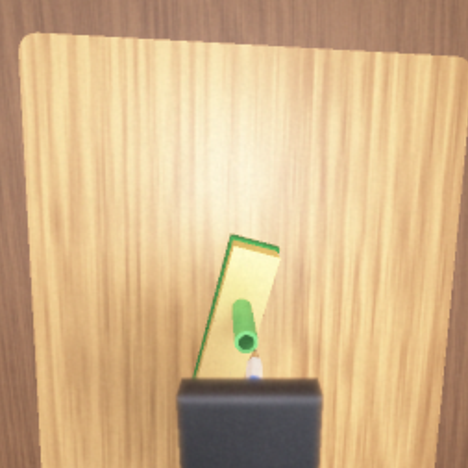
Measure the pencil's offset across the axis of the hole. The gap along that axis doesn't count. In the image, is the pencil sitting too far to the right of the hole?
Yes
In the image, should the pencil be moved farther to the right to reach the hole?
No
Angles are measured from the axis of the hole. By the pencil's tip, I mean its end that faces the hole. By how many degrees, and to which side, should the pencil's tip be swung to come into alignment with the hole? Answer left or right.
4.9 degrees, left
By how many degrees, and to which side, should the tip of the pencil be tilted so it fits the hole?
4.9° to the left
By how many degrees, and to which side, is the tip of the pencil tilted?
4.9° to the right
